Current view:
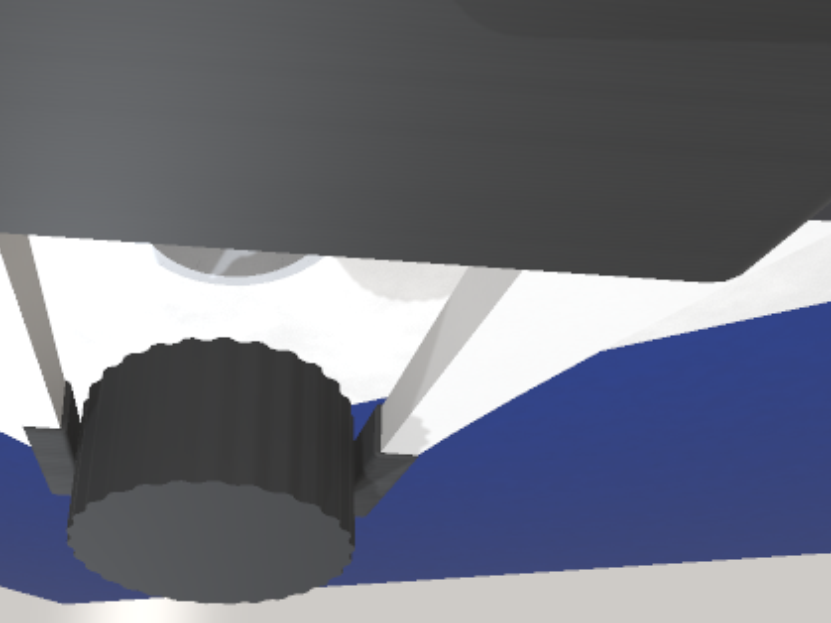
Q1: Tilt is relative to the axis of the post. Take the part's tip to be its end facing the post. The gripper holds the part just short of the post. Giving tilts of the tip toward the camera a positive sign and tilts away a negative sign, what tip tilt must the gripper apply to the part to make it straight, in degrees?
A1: +10°
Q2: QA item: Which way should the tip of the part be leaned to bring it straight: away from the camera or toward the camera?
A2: The tip should be leaned 10° toward the camera.
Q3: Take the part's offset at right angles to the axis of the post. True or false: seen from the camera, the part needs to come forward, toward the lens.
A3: True
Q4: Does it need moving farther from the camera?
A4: No.
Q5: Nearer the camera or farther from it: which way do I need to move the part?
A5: Nearer the camera.
